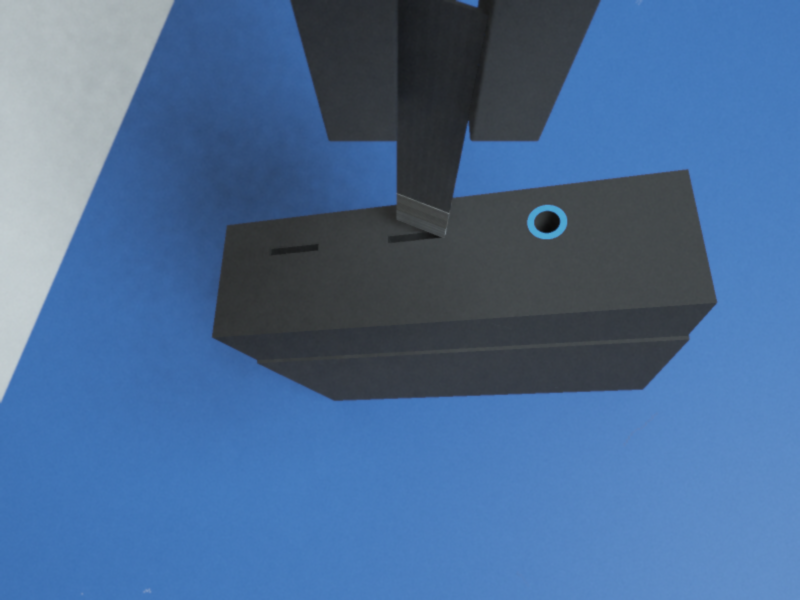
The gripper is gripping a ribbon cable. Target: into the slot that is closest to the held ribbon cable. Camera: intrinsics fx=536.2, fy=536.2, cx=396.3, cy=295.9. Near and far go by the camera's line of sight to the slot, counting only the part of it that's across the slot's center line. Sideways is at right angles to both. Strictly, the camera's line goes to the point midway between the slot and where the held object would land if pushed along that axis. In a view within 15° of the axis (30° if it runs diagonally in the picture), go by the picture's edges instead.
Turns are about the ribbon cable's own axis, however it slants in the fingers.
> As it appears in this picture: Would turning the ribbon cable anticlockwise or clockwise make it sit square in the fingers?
Anticlockwise
